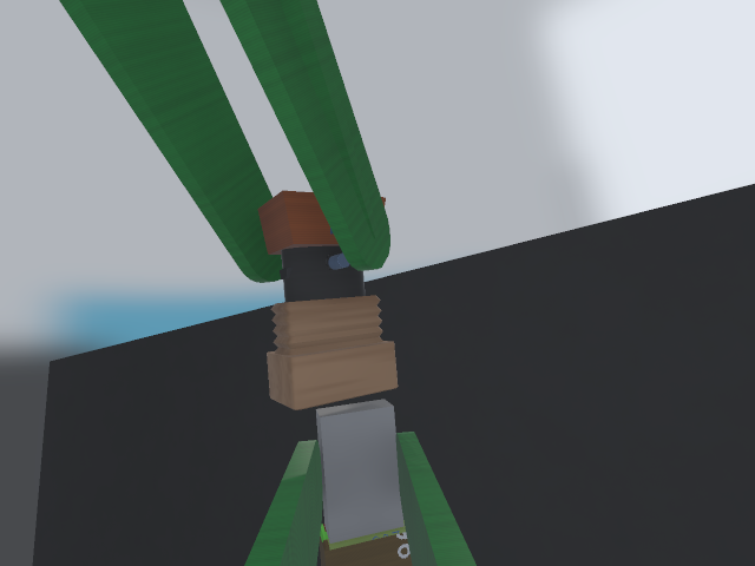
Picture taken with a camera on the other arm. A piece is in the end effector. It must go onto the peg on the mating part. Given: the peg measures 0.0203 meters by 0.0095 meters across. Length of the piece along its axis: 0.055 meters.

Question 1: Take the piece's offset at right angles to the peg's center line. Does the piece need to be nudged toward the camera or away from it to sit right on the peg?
Toward it
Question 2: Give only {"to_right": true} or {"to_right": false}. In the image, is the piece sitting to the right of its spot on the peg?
{"to_right": false}
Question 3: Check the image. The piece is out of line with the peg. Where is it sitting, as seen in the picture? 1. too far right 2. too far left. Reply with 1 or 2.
2
